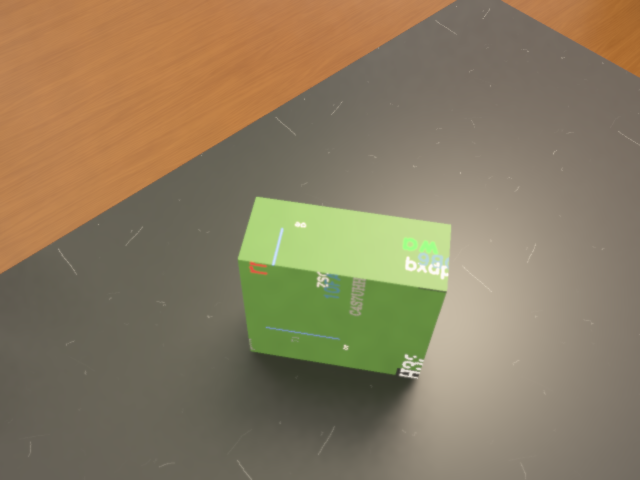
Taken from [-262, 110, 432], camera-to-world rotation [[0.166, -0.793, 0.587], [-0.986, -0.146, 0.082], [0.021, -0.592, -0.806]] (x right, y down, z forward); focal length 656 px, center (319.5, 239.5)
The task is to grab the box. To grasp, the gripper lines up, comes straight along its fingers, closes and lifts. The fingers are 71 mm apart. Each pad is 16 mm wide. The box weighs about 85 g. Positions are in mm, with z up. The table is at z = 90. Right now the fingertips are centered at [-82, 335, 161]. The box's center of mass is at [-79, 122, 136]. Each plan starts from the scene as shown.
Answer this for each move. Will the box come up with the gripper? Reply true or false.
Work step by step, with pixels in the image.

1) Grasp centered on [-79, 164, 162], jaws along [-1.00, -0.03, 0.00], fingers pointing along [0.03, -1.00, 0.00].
Open fingertips: [247, 315] and [273, 200]
Their height above the table: 72 mm
Way in: clear.
The fingers overlap it by 7 mm from their tips.
Width at the pads: 37 mm
Once gripped, the pads press on it head-on.
Weight: about 85 g
Center of mass: [342, 293]
The pads can hold that.
Answer: true

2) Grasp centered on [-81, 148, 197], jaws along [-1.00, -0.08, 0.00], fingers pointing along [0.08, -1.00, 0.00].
Open fingertips: [281, 283] and [299, 160]
Their height above the table: 107 mm
Way in: clear.
Between the pads: nothing. They close 6 mm to the side of it.
Answer: false
